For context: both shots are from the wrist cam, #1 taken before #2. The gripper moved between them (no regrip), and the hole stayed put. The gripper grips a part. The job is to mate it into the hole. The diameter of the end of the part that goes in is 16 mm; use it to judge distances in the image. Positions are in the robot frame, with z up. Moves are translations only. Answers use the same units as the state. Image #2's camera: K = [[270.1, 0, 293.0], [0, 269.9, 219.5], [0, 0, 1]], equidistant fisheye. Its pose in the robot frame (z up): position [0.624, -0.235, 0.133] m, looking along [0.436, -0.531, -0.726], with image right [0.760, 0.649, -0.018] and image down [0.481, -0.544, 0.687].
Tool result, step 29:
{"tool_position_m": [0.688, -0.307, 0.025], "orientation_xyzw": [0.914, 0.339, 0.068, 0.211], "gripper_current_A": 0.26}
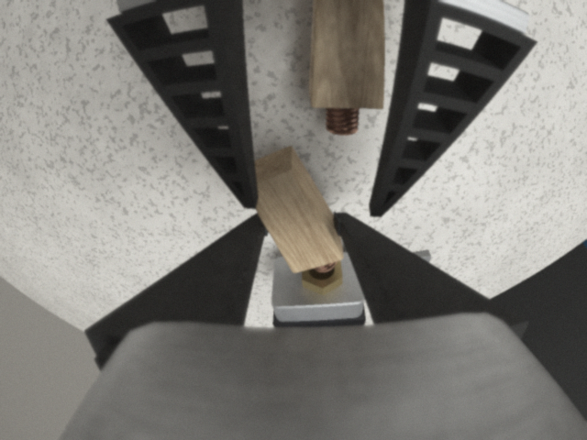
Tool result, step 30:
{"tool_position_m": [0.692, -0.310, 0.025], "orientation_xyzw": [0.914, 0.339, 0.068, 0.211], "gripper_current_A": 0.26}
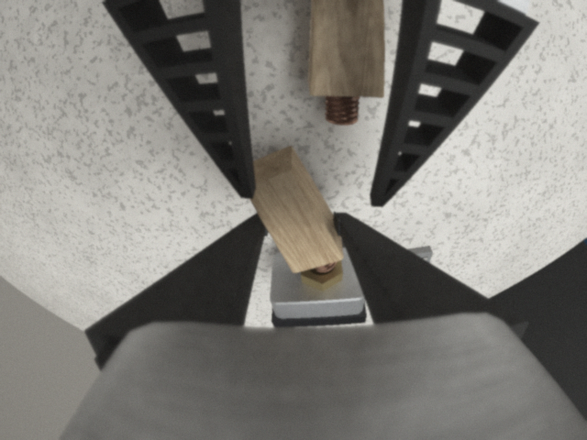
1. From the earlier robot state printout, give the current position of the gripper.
[0.692, -0.310, 0.025]

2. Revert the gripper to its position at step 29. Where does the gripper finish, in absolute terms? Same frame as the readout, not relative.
[0.688, -0.307, 0.025]
